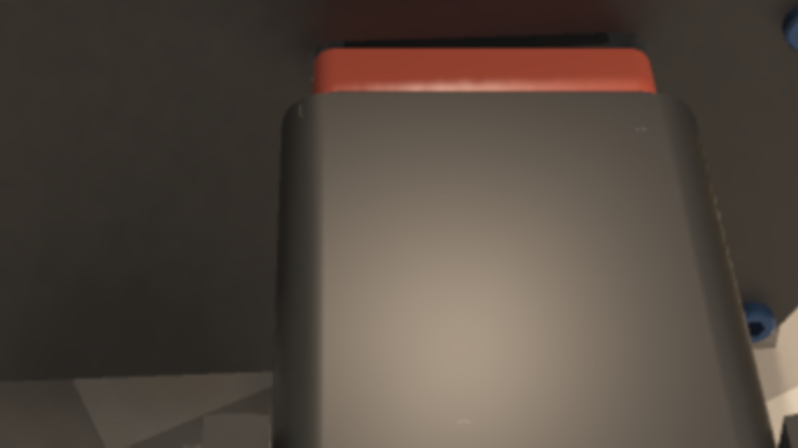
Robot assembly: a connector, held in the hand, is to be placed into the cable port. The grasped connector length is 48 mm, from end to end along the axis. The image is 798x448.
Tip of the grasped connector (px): (480, 69)
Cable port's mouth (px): (478, 61)
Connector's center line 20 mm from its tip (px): (499, 244)
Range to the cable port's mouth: 15.4 cm
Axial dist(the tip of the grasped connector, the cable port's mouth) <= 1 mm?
Yes
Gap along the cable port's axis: 0.8 mm
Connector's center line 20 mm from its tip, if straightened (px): (511, 251)
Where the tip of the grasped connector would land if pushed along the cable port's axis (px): (479, 62)
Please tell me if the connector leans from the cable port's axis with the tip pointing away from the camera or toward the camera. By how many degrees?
3° away
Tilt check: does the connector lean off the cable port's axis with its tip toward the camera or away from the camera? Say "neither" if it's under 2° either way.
Away
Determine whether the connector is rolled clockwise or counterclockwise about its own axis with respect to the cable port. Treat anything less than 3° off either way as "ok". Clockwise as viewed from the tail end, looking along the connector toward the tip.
ok
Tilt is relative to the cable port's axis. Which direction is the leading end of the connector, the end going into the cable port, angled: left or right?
right
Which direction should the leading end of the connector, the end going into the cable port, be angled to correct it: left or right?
left
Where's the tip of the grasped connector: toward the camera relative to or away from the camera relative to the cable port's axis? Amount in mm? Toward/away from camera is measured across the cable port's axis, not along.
0.2 mm away
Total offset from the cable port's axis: 0.2 mm
